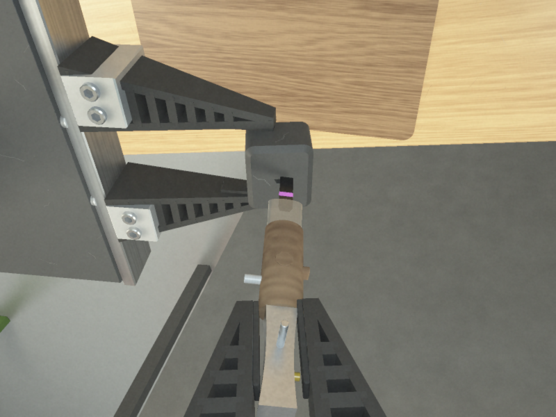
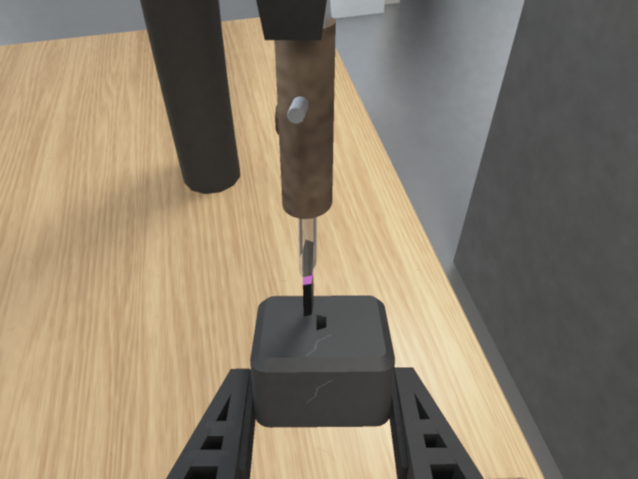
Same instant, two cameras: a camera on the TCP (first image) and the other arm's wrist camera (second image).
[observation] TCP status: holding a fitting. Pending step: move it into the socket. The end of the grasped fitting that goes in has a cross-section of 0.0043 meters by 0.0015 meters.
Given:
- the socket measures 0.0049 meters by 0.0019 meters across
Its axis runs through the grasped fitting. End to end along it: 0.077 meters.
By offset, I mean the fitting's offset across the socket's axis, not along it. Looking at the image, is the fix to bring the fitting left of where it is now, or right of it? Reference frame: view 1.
The fix is to bring it left.
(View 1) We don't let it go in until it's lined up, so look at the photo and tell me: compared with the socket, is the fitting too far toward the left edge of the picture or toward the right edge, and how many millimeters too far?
Toward the right edge, 1.7 mm
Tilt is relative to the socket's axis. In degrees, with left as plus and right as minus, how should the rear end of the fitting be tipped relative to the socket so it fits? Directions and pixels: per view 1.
-5°
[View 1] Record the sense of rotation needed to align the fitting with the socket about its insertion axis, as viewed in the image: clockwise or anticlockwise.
anticlockwise
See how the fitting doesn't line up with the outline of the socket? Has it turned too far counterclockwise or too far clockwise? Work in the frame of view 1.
clockwise
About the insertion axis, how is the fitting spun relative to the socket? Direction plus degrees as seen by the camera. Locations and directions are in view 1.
CW 7°
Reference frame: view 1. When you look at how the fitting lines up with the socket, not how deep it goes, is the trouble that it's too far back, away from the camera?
No
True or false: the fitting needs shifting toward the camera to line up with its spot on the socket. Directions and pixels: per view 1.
False
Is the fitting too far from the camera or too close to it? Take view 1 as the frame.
Too close to the camera, by 2.3 mm.
